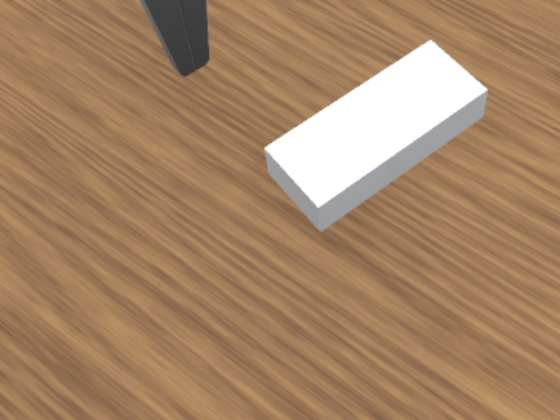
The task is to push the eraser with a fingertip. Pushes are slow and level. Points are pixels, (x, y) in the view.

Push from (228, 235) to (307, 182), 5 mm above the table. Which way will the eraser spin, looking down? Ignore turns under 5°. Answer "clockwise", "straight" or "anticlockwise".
straight
